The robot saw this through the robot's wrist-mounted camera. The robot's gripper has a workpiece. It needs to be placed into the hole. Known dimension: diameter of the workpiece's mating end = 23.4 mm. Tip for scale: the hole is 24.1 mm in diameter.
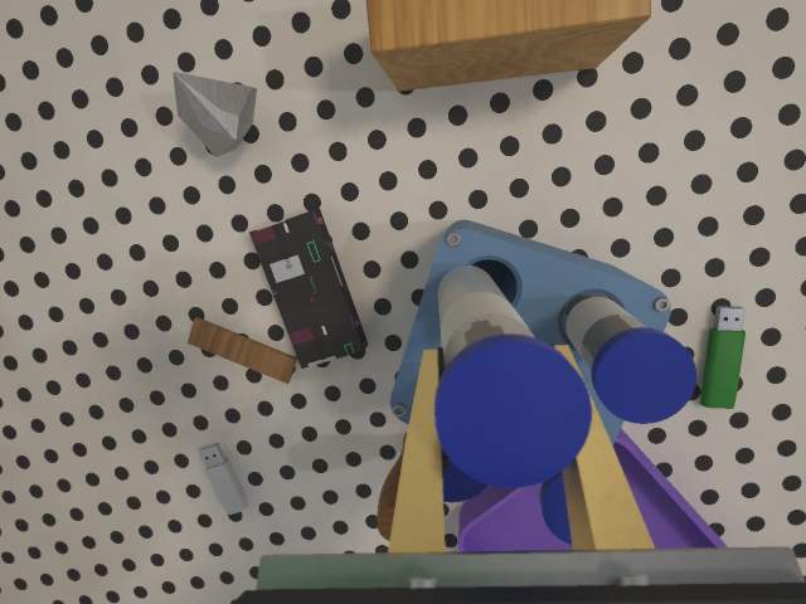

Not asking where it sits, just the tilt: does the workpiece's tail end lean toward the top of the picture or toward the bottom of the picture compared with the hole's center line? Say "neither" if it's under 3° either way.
neither
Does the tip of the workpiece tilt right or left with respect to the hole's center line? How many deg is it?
left, 4°
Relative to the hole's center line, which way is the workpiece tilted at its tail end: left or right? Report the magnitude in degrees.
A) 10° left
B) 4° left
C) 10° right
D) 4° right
D
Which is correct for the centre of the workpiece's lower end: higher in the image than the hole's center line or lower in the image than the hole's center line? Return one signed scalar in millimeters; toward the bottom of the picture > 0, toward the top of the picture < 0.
+1
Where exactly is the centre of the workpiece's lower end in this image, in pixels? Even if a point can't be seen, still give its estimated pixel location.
[466, 293]
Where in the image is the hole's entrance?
[488, 288]
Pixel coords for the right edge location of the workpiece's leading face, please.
[492, 293]
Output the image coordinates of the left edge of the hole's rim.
[459, 288]
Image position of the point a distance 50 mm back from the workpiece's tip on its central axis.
[477, 322]
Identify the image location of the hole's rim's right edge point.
[517, 289]
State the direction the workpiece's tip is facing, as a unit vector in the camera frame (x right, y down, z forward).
[0.04, -0.21, 0.98]
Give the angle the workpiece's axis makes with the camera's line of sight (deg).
11°
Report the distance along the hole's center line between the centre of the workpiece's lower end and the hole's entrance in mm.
Hard to tell when looking along the axis: probably 0 to 14 mm. A look from the side would settle it.
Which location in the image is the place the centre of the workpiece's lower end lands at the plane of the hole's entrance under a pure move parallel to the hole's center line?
[466, 290]
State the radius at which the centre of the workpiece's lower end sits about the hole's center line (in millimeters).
9 mm
